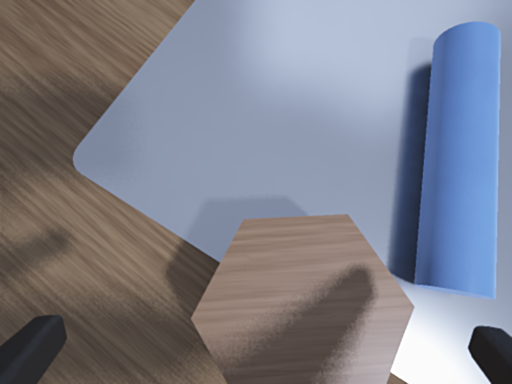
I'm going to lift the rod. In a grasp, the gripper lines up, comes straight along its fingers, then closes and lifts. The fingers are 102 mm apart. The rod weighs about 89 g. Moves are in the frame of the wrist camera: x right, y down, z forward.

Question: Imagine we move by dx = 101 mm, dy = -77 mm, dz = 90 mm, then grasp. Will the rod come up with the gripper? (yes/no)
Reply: yes

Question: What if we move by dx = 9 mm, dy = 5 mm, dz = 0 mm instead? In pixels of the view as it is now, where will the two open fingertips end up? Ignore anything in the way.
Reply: (100, 349) and (505, 359)

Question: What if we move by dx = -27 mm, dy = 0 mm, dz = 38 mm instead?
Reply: (52, 284) and (328, 291)

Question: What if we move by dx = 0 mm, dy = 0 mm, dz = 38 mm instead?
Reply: (125, 285) and (402, 292)

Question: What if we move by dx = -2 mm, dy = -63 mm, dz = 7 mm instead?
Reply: (74, 88) and (447, 97)

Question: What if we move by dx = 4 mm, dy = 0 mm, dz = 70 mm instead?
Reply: (161, 265) and (380, 271)
